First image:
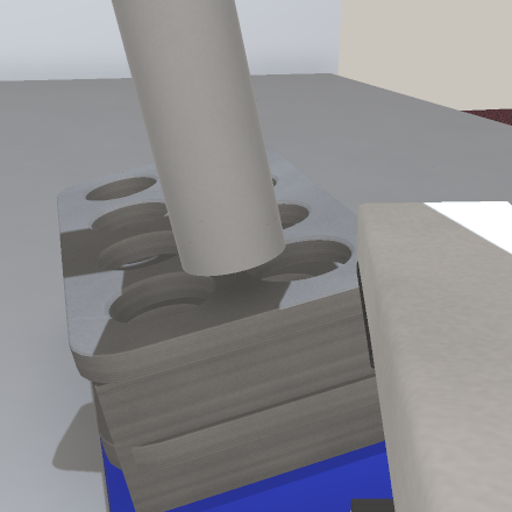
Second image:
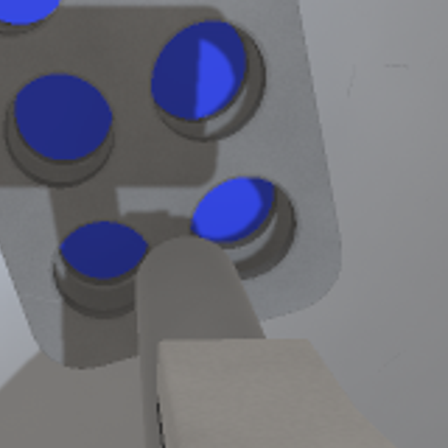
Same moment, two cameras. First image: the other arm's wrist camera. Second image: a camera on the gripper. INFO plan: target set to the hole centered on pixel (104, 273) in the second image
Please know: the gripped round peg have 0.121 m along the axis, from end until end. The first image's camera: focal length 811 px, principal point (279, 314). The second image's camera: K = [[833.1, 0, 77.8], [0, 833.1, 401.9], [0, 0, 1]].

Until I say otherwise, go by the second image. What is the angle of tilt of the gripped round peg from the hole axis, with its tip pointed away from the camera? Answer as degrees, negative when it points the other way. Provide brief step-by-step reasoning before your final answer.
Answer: Tip at (186, 286)
30 mm back along its center line: (196, 329)
If it were straight, that would be at (199, 335)
The difference has a component of 6.7 px nearer to the camera
At about 4.18 px/mm, that's 6.7 / 4.18 = 1.6 mm
Its tail end leans asin(1.6 / 30) = 3° that way, so its tip points further from the camera
Final answer: 3

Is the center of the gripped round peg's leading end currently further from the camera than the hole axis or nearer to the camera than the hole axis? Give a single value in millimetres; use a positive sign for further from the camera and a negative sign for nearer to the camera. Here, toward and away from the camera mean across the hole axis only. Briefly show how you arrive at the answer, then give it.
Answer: The second image: tip at (186, 286), hole at (104, 273)
The first image: tip at (233, 254), hole at (160, 295)
Let g be the gap along the axis, d the offset away from the second image's camera, and s the offset to the right in the second image
s ≈ 20.0 mm
In the second image it looks 3.9 mm out along the axis: 0.34 g + 0.93 d - 0.13 s = 3.9
In the first image it looks 5.0 mm out along the axis: 0.92 g - 0.38 d - 0.04 s = 5.0
Solving: g = 8.0 mm, d = 4.1 mm
Final answer: 4.1

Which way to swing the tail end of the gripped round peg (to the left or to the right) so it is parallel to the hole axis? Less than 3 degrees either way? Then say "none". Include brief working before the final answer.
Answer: Tip at (186, 286)
30 mm back along its center line: (196, 329)
If it were straight, that would be at (199, 335)
The difference has a component of 2.0 px to the left
At about 4.63 px/mm, that's 2.0 / 4.63 = 0.4 mm
Its tail end leans asin(0.4 / 30) = 1° that way, so its tip points to the right
Final answer: none
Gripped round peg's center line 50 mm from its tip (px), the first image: (183, 41)
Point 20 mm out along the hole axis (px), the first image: (140, 220)
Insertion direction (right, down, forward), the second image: [0.02, -0.48, 0.88]
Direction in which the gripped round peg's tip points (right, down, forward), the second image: [0.04, -0.43, 0.90]
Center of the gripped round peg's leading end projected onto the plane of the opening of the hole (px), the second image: (183, 275)
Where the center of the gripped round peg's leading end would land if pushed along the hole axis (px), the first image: (240, 284)

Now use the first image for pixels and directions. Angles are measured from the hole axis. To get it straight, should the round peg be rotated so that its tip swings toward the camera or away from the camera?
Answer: Away from the camera

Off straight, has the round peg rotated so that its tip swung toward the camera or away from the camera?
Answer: Toward the camera

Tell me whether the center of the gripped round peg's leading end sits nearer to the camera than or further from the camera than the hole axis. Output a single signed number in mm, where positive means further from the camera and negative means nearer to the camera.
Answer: -5.1

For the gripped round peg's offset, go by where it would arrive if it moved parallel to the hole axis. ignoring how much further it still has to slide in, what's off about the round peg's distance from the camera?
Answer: it's too close

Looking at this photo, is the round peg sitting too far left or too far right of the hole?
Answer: It's sitting too far right.

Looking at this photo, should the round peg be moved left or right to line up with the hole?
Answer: It should be moved left.
